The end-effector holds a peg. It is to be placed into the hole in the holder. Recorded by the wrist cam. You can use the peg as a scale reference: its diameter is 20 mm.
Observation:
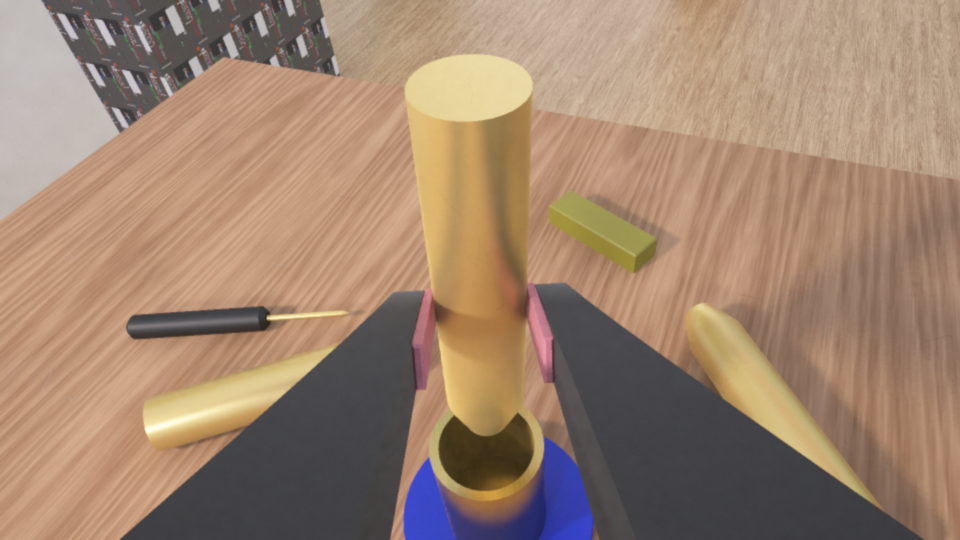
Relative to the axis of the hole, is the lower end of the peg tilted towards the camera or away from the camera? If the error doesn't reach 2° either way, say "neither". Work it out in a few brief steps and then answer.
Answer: If it were straight, the peg would be seen about 31° from end-on
It's seen about 31° from end-on
Its top leans 31 - 31 = 0°
=> neither

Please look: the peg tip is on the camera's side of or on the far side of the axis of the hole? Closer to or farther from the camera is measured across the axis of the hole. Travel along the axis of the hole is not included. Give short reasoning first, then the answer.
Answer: Lower end at (486, 416), hole at (486, 444)
Gap along the axis ≈ 0.5 mm
Pushed straight in, it lands at (486, 417)
Its miss has a component of 26.7 px away from the camera
Scale that way ≈ 3.37 px/mm
Offset = 26.7 / 3.37 = 7.9 mm
=> far side

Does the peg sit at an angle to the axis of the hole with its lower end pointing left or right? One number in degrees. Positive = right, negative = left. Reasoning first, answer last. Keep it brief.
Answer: Lower end at (486, 416)
50 mm back along its center line: (480, 293)
If it were straight, that would be at (467, 294)
The difference has a component of 12.2 px right
At about 4.7 px/mm, that's 12.2 / 4.7 = 2.6 mm
Its top leans asin(2.6 / 50) = 3° that way, so its lower end points left
=> -3

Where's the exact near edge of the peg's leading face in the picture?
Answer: (489, 435)

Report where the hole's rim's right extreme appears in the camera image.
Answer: (533, 436)

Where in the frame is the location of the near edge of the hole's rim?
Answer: (493, 490)

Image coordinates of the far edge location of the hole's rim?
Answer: (479, 403)

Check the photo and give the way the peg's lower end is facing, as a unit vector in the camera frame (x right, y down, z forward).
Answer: [0.04, 0.69, 0.72]

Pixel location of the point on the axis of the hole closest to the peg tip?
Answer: (486, 443)
